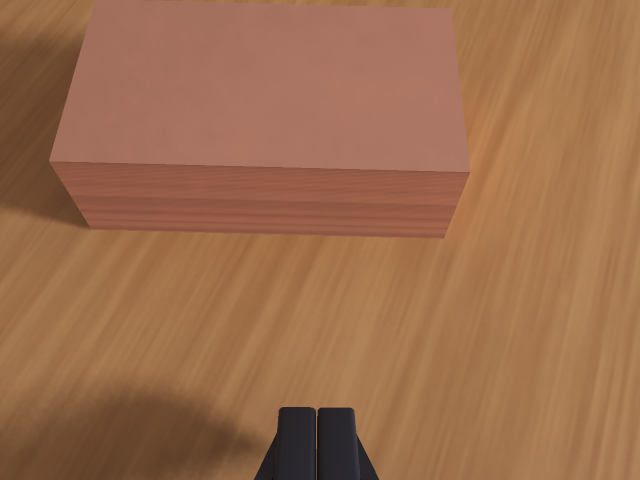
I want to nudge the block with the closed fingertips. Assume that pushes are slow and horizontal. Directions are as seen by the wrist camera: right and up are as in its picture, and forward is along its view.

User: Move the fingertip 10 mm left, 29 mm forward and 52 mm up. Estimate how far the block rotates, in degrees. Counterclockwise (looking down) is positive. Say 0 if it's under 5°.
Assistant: 0

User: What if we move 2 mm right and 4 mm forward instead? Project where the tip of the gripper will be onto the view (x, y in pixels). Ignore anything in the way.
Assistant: (326, 426)
